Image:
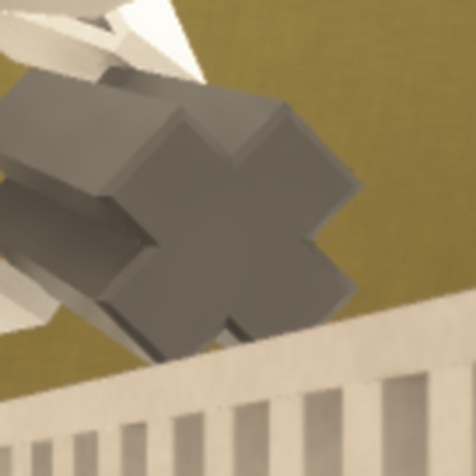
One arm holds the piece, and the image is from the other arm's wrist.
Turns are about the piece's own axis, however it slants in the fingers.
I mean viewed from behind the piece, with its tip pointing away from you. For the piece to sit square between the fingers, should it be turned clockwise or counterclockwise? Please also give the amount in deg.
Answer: 10 deg clockwise
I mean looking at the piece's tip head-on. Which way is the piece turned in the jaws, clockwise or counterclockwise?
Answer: clockwise
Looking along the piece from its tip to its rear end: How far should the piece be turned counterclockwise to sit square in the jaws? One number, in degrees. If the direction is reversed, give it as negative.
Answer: 10
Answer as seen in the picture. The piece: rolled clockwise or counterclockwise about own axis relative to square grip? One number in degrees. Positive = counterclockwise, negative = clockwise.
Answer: -10
